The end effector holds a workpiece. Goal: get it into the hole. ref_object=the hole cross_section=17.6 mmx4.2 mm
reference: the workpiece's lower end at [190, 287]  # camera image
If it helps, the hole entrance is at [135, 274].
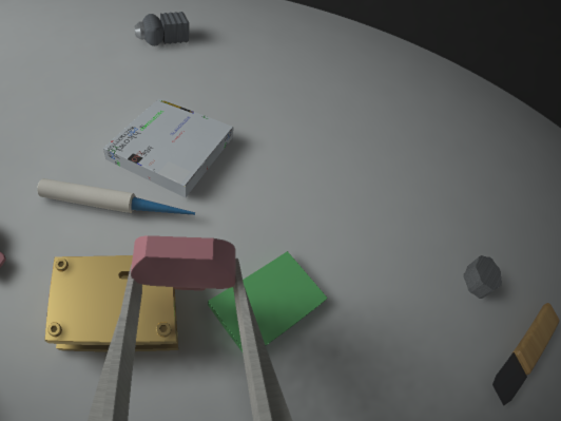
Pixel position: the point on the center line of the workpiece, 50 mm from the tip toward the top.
[180, 251]

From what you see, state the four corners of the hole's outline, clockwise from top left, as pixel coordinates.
[118, 271], [153, 270], [153, 278], [118, 279]

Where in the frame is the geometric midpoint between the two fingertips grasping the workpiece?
[186, 267]

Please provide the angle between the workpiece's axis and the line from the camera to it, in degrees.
15 degrees

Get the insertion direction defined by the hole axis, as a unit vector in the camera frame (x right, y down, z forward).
[-0.11, 0.59, 0.80]

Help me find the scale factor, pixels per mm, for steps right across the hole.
2.0

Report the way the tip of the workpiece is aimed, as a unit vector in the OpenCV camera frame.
[-0.05, 0.47, 0.88]

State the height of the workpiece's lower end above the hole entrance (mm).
1 mm

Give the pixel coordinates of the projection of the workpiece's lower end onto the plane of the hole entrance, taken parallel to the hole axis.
[190, 288]

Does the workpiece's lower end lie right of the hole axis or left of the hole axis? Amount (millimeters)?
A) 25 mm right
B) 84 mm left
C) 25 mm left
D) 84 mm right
A

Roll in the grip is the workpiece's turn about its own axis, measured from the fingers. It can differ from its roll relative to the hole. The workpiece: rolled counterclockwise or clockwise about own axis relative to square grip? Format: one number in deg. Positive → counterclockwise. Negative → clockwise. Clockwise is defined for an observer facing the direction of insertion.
-5

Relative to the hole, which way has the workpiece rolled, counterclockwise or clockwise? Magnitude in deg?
clockwise, 7 degrees

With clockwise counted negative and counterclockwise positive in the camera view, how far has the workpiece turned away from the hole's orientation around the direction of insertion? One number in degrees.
-7°

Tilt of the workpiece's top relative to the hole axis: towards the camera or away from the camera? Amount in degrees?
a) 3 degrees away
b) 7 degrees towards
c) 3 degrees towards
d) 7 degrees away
b

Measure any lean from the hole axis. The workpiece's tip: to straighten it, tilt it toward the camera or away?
Toward, by 7°.

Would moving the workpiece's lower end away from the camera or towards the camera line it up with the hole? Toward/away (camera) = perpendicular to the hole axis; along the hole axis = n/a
away

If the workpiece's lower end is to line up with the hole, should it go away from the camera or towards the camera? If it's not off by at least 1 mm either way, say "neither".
away

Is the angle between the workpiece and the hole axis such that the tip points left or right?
right
